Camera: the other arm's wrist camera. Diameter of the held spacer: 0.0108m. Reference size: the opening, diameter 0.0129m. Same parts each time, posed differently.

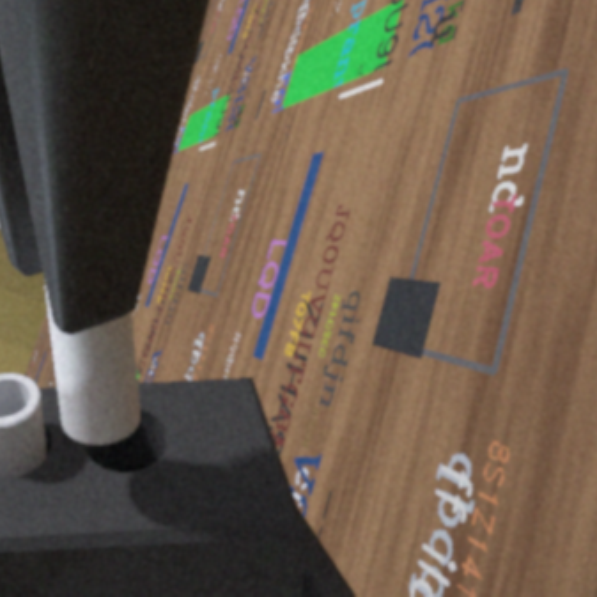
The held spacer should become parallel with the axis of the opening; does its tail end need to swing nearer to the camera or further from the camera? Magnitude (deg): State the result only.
nearer, 7°

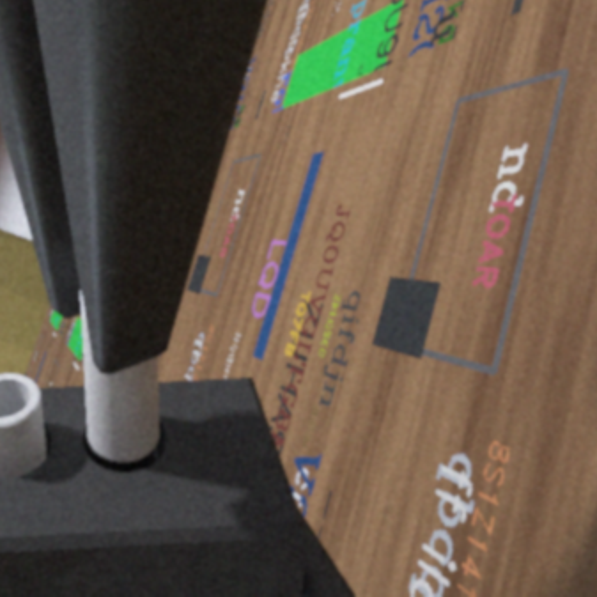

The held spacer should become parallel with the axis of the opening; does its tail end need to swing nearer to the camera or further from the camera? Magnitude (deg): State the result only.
0°

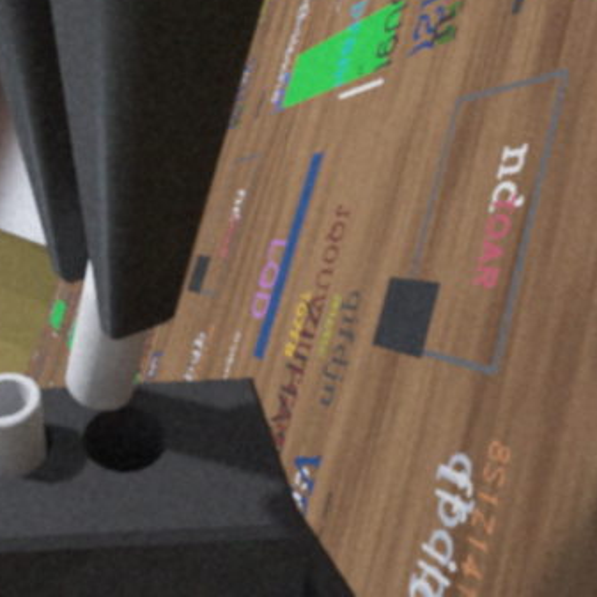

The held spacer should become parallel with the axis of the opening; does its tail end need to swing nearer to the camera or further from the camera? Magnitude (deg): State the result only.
further, 9°
